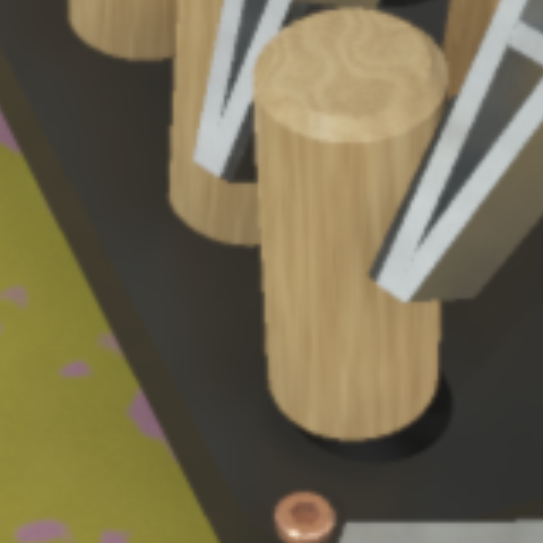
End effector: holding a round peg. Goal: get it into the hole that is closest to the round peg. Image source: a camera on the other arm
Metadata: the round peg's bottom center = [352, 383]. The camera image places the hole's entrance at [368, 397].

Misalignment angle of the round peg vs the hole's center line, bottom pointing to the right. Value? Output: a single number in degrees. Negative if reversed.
5.6

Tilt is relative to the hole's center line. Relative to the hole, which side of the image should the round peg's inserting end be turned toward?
Left

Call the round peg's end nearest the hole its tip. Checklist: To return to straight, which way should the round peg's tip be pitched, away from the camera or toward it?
The tip should be pitched 2.9° toward the camera.

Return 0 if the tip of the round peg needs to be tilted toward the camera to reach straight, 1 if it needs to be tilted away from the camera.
0

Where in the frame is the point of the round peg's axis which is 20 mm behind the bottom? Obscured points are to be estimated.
[351, 259]

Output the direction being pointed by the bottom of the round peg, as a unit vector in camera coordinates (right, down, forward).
[0.01, 0.65, 0.76]

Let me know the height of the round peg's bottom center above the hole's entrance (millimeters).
2

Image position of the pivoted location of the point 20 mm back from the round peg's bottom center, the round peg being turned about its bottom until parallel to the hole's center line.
[371, 255]

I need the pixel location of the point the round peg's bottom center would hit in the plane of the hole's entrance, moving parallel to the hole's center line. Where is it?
[351, 395]
